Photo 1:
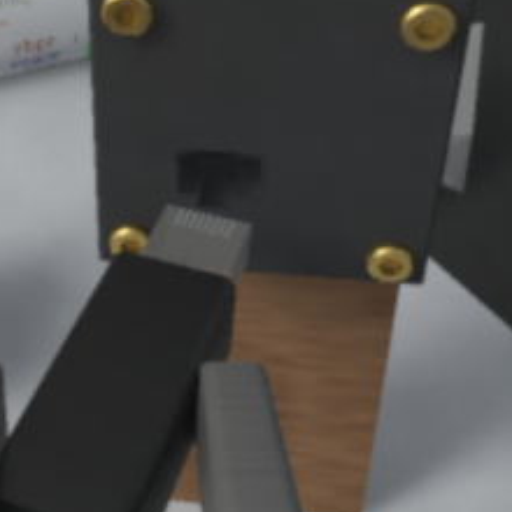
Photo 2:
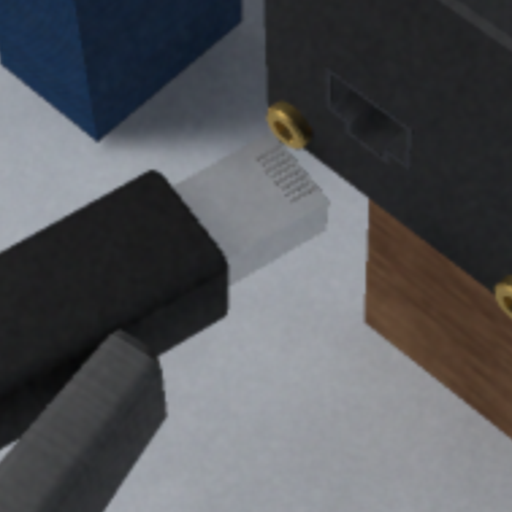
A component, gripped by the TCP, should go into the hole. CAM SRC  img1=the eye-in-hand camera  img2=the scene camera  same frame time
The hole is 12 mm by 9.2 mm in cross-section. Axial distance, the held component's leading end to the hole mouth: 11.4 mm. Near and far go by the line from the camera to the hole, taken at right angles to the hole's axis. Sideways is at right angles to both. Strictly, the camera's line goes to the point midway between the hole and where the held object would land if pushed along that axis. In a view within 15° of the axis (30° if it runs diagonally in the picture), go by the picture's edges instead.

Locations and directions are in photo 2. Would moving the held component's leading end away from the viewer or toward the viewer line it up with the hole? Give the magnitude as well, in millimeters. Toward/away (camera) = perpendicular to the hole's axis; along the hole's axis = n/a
toward, 1.1 mm
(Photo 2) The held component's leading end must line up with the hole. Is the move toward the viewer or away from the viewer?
toward
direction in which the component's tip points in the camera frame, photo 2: [0.81, -0.46, 0.37]
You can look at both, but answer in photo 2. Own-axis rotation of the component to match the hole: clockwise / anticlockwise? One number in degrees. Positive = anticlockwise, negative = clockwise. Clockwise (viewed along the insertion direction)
2
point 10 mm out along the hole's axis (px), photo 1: (212, 220)
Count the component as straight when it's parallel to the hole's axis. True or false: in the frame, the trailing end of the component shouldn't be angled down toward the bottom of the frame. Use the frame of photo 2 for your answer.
False
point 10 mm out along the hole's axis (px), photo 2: (311, 169)
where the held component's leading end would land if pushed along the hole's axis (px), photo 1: (213, 181)
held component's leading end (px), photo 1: (207, 232)
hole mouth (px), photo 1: (217, 176)
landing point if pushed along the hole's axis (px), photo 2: (365, 121)
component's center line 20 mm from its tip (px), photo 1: (160, 329)
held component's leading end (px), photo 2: (300, 179)
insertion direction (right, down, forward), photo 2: [0.66, -0.61, 0.43]
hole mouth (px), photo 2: (368, 118)
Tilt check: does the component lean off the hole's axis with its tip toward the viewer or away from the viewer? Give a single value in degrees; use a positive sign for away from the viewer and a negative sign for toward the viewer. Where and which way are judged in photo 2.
-4
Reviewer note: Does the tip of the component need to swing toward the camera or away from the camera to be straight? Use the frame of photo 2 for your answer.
The tip needs to swing 4° away from the camera.
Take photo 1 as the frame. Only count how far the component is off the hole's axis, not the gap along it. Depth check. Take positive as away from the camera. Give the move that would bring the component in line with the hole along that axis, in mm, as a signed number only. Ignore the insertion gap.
-1.0
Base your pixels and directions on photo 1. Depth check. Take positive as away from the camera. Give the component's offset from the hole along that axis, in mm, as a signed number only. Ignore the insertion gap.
+1.0
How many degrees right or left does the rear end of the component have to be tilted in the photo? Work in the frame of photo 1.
12° right.
